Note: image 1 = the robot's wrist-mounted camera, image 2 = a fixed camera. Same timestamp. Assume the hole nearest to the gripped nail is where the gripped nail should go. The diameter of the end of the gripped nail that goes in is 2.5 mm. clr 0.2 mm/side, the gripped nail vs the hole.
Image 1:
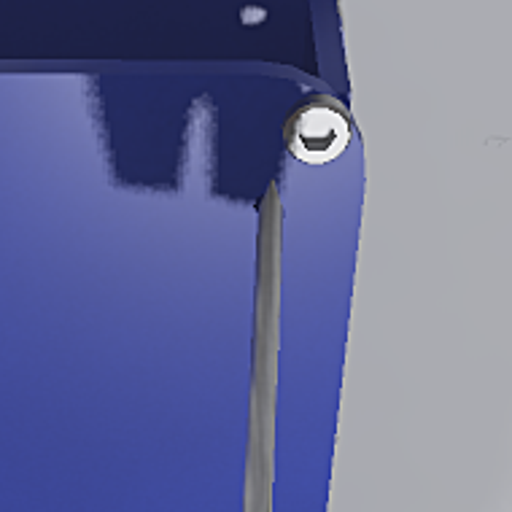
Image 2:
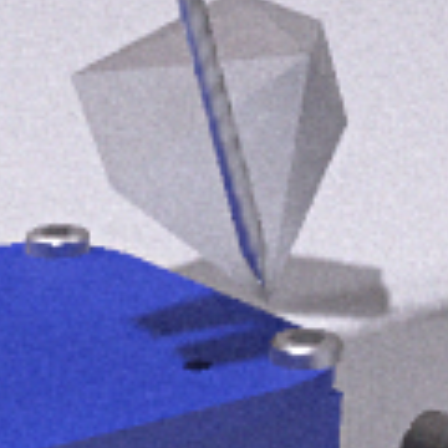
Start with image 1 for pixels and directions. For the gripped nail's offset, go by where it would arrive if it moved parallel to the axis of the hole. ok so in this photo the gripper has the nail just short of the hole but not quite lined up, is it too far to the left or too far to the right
too far to the right

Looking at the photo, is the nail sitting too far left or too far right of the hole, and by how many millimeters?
Too far right, 0.7 mm

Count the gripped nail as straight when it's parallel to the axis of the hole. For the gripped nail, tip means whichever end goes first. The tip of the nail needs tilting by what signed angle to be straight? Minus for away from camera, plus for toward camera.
-17.2°

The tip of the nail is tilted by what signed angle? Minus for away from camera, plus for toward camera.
+17.2°

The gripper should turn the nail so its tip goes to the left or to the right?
So the tip goes to the left.

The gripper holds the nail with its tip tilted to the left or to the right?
The tip is tilted to the right.

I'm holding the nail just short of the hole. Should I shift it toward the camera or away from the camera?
I should shift it away from the camera.

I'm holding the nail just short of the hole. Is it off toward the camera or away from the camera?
It's off toward the camera.
